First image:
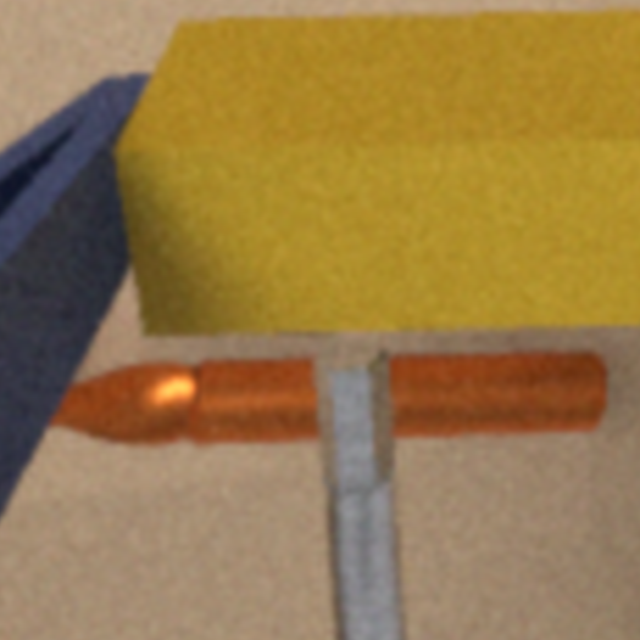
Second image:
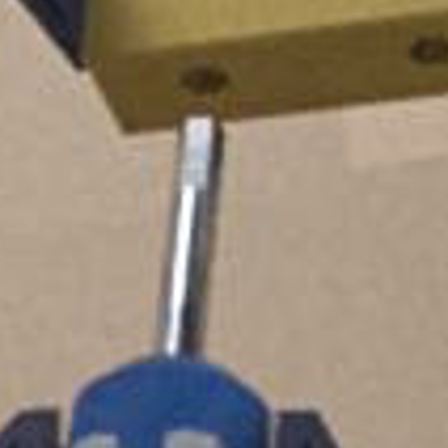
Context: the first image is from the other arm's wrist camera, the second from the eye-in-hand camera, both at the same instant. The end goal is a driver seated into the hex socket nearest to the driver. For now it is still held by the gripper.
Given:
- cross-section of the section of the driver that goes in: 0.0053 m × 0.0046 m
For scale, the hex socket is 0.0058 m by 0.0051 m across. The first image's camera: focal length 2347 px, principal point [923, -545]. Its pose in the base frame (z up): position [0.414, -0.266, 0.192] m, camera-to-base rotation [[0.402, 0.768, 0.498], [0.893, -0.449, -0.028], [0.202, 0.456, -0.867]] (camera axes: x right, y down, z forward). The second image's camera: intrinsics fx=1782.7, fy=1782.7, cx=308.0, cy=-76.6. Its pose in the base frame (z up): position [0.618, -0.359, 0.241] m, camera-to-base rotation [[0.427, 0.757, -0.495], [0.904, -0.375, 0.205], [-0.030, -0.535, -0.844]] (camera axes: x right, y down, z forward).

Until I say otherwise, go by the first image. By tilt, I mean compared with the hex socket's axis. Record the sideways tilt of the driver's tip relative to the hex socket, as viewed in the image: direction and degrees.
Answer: Right, 2°

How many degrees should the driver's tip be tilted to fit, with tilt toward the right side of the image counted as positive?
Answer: -2°

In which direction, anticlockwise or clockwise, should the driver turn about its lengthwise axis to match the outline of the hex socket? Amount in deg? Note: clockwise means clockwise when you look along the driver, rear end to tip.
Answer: Hard to tell from this view: somewhere between 2 deg anticlockwise and 30 deg anticlockwise. I'd look again from closer, or from another side.

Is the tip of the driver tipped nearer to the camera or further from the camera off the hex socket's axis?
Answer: further

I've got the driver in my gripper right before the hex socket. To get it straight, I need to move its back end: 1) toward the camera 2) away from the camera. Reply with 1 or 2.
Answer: 2
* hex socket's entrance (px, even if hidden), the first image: [342, 280]
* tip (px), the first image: [350, 352]
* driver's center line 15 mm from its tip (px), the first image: [362, 527]
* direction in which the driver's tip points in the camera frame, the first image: [0.00, -0.97, -0.25]
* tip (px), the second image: [202, 129]
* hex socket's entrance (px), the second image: [204, 80]
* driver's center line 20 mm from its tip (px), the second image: [186, 283]
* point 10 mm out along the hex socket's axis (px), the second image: [201, 156]
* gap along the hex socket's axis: 6.5 mm
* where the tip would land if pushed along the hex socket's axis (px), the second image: [204, 81]
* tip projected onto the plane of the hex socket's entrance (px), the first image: [342, 279]
